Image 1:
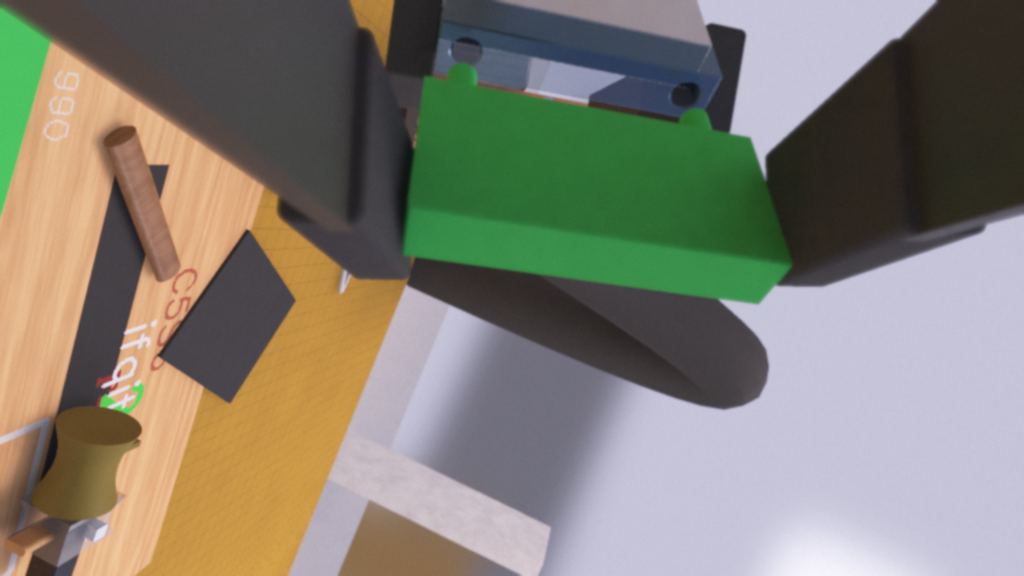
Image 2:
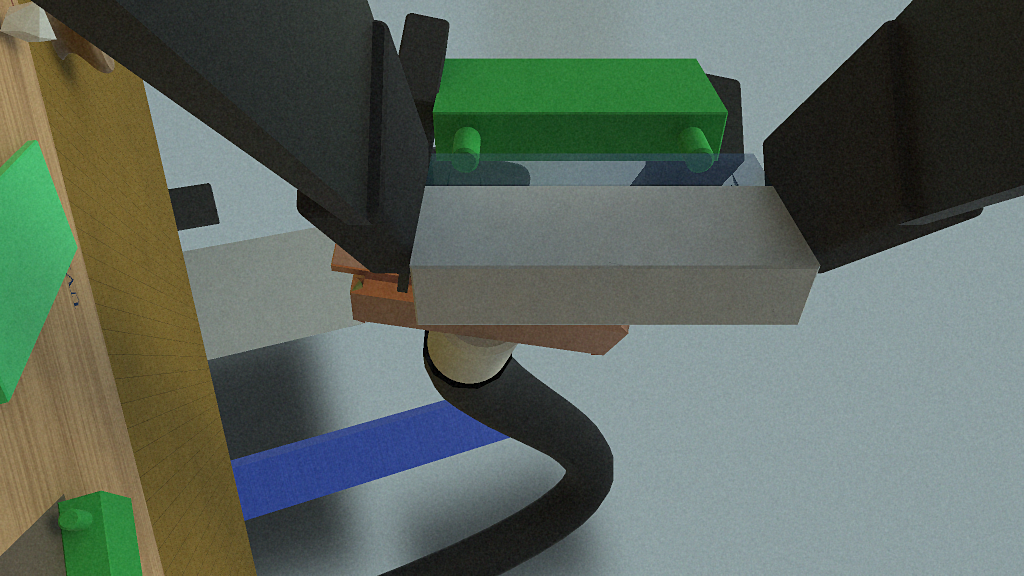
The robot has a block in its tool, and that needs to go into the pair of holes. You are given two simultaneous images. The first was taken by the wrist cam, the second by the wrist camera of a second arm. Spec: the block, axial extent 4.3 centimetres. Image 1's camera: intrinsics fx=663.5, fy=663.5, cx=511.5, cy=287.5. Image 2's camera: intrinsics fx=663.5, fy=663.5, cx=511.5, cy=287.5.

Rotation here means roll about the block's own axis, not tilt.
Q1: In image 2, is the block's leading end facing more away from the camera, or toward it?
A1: toward
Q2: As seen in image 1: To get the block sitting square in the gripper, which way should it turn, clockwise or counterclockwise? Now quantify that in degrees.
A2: counterclockwise, 12°
